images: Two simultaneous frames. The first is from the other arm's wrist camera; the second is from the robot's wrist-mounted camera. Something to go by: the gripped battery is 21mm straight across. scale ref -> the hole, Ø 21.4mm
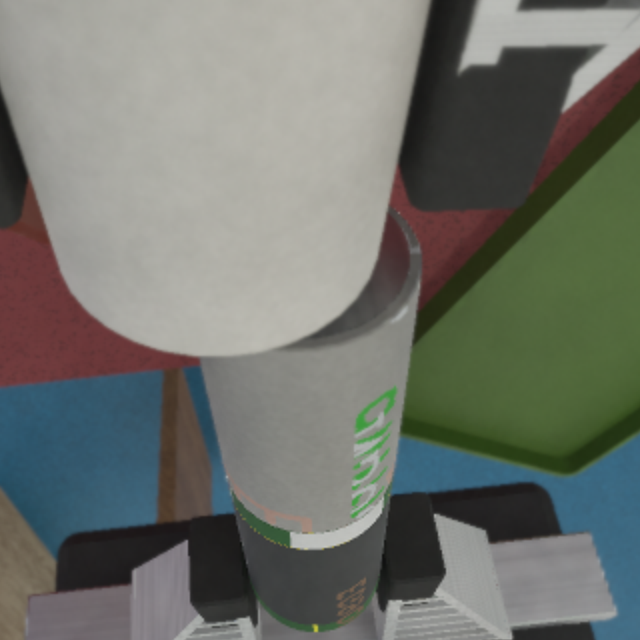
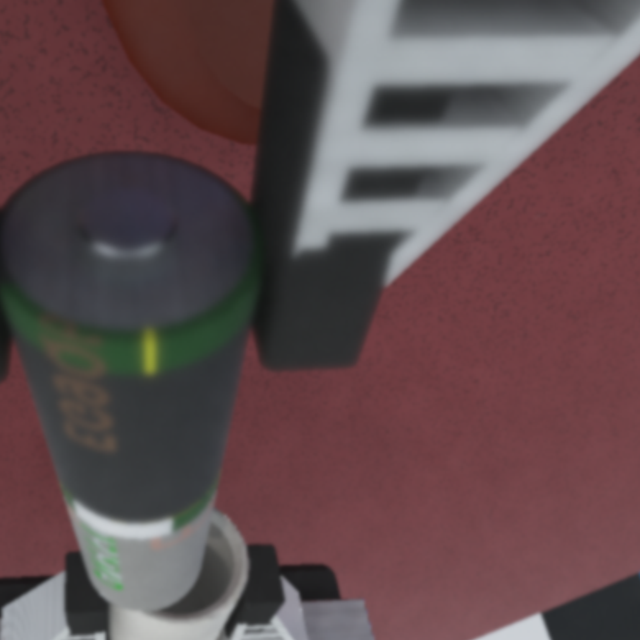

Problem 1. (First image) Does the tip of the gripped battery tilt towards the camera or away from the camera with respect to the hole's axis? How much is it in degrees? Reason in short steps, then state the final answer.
Tip at [300, 253]
50 mm back along its center line: [311, 510]
If it were straight, that would be at [281, 491]
The difference has a component of 19.1 px towards the camera
At about 6.72 px/mm, that's 19.1 / 6.72 = 2.8 mm
Its rear end leans asin(2.8 / 50) = 3° that way, so its tip points away from the camera
Answer: Away, 3 deg
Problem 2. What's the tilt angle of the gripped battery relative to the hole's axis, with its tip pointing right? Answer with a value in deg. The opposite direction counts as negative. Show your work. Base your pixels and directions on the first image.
Tip at [300, 253]
50 mm back along its center line: [311, 510]
If it were straight, that would be at [281, 491]
The difference has a component of 29.6 px right
At about 7.07 px/mm, that's 29.6 / 7.07 = 4.2 mm
Its rear end leans asin(4.2 / 50) = 5° that way, so its tip points left
Answer: -5
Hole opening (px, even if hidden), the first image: [219, 227]
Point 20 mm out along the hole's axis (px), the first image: [226, 361]
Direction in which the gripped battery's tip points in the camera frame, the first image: [-0.05, -0.65, -0.76]
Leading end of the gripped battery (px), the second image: [144, 554]
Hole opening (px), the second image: [179, 556]
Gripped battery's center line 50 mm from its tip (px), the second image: [136, 390]
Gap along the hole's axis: 2.9 mm
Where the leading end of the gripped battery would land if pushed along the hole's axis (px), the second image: [143, 561]
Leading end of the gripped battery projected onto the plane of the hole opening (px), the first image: [302, 229]
